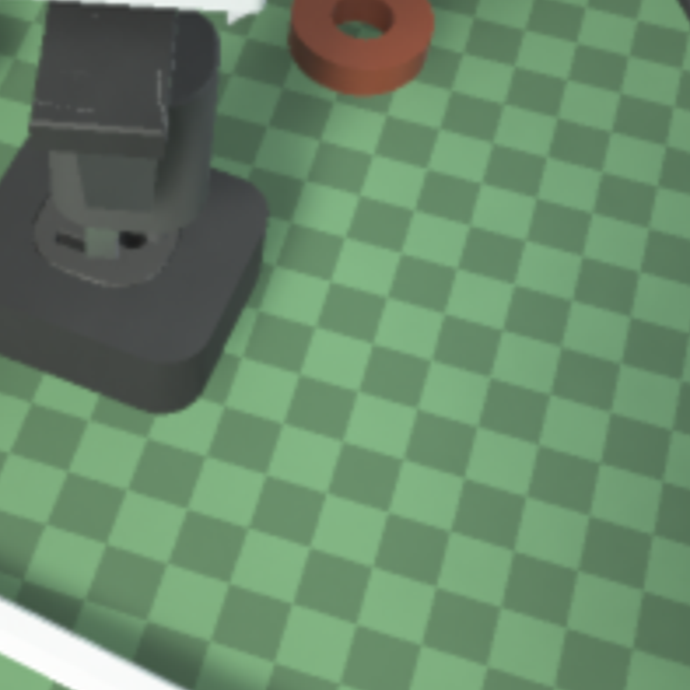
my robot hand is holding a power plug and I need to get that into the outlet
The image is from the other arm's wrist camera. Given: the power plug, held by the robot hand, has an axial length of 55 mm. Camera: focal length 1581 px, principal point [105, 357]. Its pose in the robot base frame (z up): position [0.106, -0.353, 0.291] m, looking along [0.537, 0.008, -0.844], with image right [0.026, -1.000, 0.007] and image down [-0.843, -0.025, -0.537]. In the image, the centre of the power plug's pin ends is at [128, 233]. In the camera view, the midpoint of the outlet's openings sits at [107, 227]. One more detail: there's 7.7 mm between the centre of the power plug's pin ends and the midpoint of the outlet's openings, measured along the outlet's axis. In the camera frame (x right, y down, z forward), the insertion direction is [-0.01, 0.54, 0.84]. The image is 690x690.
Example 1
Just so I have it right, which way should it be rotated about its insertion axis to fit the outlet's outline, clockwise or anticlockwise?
Clockwise
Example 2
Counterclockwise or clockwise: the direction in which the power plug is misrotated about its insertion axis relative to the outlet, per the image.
counterclockwise
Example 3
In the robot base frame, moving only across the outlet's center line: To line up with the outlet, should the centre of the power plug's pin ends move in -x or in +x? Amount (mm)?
7.1 mm +x
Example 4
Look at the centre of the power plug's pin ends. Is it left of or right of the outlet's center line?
right
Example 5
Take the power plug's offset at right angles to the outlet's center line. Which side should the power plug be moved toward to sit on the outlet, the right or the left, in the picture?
left
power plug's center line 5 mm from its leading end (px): [129, 218]
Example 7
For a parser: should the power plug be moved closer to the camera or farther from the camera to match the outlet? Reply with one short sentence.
It should be moved farther from the camera.
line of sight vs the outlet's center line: 37 degrees
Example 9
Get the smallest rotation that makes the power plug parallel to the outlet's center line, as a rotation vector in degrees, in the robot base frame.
[0, 1, 0]
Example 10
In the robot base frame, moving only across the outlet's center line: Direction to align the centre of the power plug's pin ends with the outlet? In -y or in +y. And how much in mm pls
4.6 mm +y
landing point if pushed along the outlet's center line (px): [128, 255]
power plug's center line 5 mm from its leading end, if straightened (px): [129, 218]
